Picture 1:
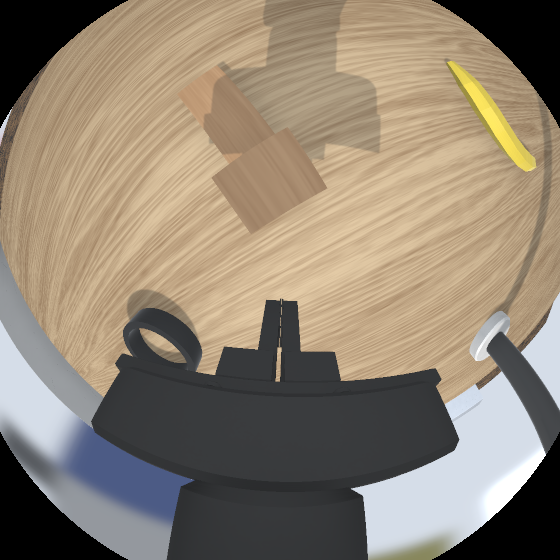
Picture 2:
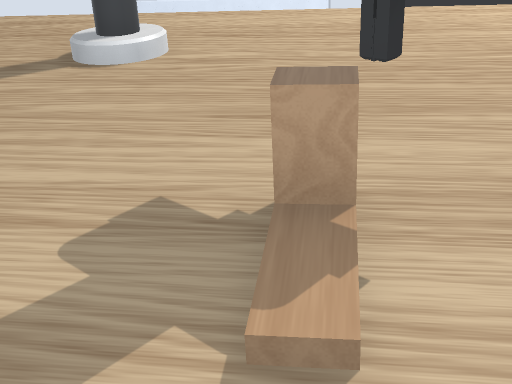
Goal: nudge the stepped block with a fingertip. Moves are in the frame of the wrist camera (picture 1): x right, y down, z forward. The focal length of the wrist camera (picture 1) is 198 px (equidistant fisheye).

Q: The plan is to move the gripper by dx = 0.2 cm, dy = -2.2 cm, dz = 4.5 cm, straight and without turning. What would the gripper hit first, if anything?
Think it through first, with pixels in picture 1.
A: Path of the gripper's tip: [281, 309] to [283, 269]
Height above the table: 5.6 cm to 0.6 cm
Nothing is in the way.
Answer: Nothing

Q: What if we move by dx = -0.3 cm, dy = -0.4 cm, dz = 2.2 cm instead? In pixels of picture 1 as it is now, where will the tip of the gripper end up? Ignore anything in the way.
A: [276, 298]

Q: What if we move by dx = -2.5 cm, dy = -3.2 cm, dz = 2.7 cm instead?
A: [242, 253]
